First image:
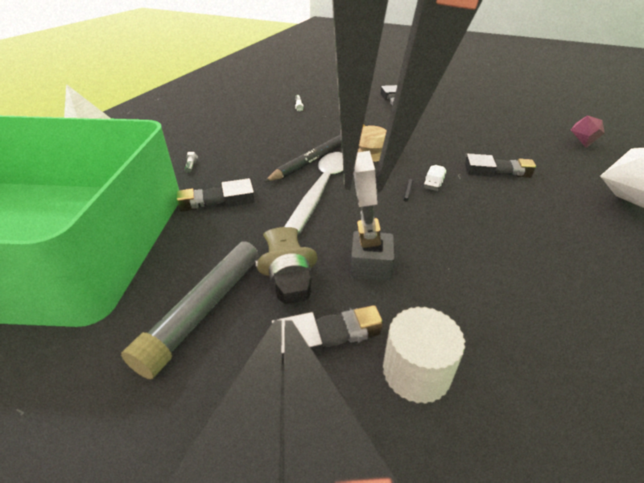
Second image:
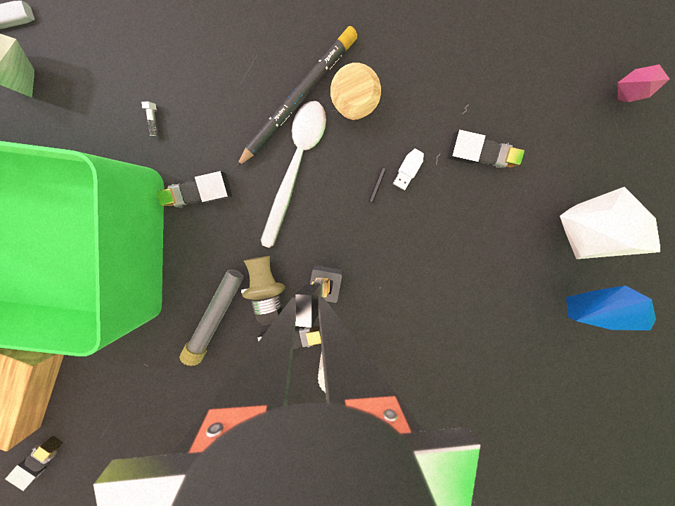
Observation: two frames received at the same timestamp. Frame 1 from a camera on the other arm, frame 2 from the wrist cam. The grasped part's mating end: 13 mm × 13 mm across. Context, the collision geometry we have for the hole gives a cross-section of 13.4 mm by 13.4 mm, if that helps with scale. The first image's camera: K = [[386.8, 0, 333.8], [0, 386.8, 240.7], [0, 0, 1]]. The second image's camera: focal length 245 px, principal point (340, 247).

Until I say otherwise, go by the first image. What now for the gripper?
Tilt the grasped part's tail end 8° right, pivoting on its tip. Twist it 9° clockwise, as seen from its tail end. Shift the grasped part 2.2 mm right and 1.5 mm to the near side. Then push it straight in.
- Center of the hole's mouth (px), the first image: (373, 245)
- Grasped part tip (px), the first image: (370, 240)
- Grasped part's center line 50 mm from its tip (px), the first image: (363, 174)
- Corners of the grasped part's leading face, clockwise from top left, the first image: (359, 236), (378, 233), (380, 245), (361, 248)
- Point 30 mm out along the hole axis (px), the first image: (377, 207)
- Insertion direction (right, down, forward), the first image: [-0.02, 0.77, 0.64]
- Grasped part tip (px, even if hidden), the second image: (322, 285)
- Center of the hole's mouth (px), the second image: (324, 286)
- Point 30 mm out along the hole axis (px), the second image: (322, 298)
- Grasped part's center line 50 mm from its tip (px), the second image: (307, 306)
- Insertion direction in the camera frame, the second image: [-0.01, -0.15, 0.99]
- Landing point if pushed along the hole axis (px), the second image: (322, 284)
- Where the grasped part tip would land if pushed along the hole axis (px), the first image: (369, 243)

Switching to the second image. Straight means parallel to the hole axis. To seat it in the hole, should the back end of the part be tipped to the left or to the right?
right

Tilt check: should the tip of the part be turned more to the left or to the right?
left
